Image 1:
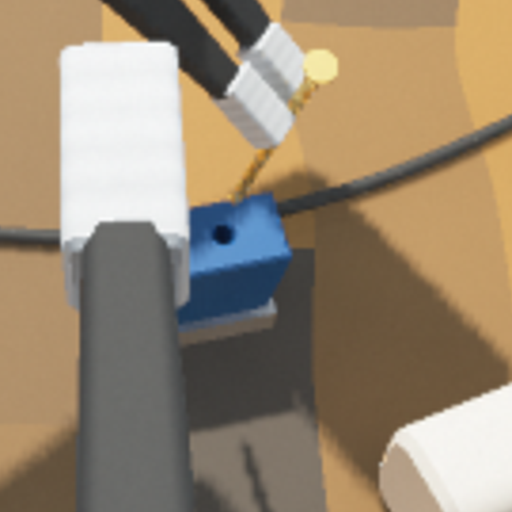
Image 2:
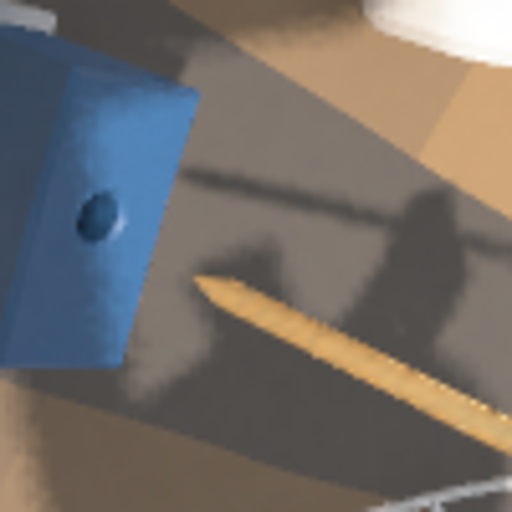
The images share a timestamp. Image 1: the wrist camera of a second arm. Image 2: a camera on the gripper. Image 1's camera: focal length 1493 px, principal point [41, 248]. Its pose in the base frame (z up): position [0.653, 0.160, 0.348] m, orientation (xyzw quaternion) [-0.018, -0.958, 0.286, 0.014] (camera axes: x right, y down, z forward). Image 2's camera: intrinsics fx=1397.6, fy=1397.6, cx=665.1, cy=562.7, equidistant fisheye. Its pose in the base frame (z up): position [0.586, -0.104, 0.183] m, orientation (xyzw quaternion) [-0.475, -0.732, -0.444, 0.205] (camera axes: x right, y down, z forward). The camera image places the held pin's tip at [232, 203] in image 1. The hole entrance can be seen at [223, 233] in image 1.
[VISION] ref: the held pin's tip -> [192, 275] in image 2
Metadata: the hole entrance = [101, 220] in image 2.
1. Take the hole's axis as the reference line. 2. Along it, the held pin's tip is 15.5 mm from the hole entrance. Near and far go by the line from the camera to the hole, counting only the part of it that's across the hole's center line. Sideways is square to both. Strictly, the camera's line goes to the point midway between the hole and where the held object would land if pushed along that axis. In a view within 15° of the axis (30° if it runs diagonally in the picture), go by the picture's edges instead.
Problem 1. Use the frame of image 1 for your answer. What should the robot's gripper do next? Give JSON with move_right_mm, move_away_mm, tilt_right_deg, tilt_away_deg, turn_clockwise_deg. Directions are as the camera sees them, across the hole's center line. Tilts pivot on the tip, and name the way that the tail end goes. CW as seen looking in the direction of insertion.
{"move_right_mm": 0.8, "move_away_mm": -0.1, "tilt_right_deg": -4, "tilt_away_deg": 8, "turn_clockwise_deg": 0}
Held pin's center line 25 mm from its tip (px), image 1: [255, 168]
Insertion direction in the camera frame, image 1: [-0.06, 0.40, 0.92]
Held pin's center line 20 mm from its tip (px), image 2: [360, 360]
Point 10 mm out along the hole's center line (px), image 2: [161, 251]
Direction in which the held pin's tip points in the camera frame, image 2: [-0.86, -0.45, 0.24]
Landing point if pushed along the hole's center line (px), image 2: [96, 225]
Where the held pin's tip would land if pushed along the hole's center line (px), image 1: [220, 232]
